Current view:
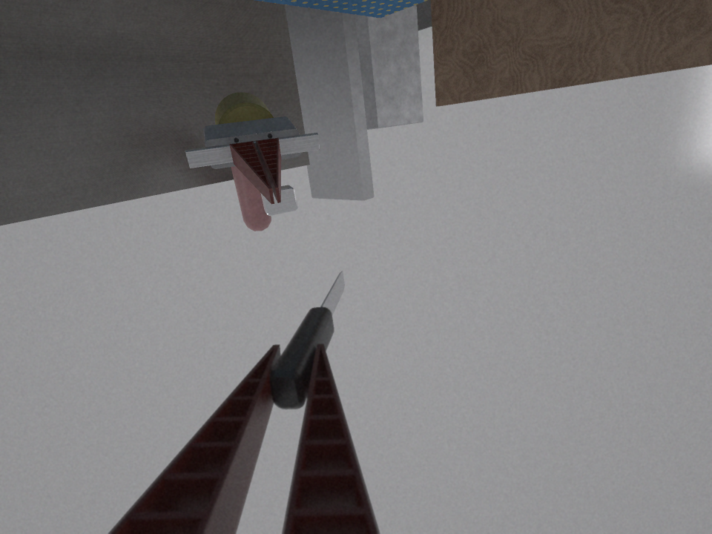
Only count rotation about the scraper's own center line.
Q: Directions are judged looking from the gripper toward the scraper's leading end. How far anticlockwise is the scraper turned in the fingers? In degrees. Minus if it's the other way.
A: +7
